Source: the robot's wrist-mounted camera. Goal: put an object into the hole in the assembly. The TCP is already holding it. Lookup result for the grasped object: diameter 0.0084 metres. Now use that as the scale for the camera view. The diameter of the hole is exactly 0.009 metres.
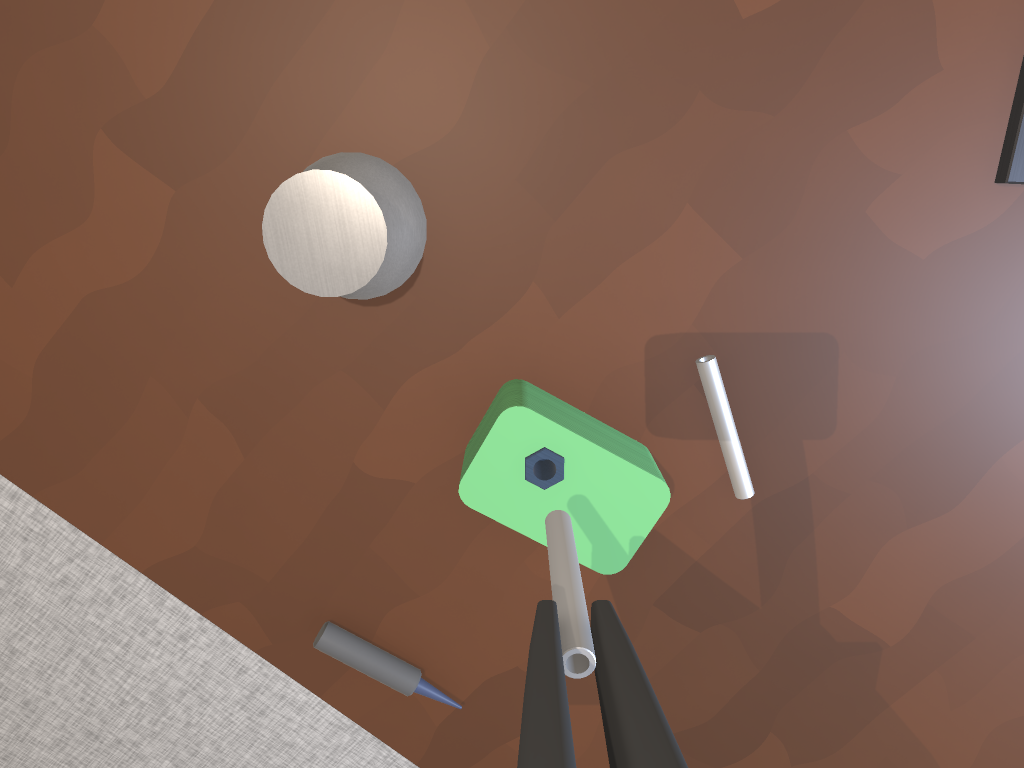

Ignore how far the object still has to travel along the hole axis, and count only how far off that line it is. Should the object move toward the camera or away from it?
away

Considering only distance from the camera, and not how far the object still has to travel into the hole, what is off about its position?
It is too close to the camera

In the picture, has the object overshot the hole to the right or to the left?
It has overshot to the right.

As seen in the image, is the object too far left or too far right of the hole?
Too far right
